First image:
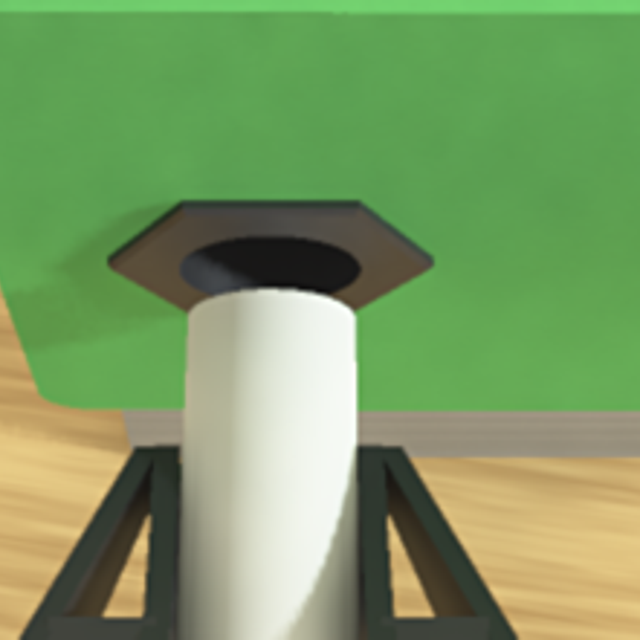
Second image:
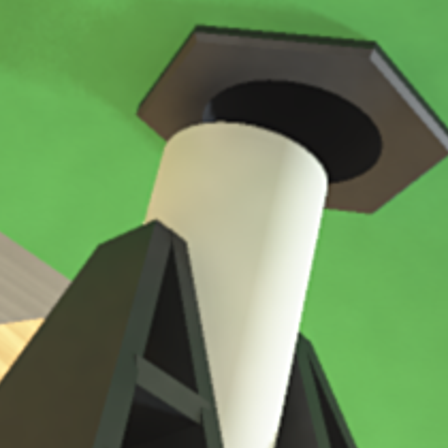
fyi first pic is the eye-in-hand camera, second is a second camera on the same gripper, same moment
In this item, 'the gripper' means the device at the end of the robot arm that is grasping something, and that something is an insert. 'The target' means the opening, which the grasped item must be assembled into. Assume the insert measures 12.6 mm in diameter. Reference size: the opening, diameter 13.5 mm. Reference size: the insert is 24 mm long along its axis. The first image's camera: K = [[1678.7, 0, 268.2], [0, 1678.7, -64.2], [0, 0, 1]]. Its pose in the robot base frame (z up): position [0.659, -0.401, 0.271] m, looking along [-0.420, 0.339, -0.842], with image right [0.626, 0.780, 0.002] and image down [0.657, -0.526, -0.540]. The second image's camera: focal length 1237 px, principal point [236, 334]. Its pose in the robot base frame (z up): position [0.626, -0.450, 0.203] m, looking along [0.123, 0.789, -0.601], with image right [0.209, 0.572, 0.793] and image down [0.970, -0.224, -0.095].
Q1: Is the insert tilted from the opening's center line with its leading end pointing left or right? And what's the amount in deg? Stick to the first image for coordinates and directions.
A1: 1° right

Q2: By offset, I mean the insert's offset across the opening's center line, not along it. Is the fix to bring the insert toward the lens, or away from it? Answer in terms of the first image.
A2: Toward the lens, 3.9 mm.

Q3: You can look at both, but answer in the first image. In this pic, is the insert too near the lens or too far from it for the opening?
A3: Too far
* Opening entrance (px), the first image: [270, 270]
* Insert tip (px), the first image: [271, 320]
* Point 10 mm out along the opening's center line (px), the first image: [270, 404]
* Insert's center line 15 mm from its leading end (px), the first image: [268, 525]
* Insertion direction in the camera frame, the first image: [0.00, -0.84, 0.54]
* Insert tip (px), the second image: [244, 172]
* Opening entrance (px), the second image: [292, 135]
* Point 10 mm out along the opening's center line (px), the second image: [267, 253]
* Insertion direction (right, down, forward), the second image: [0.19, -0.90, 0.40]
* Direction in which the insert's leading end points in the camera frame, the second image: [0.20, -0.89, 0.41]
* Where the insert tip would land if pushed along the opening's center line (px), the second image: [250, 146]
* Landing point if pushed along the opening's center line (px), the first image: [271, 290]
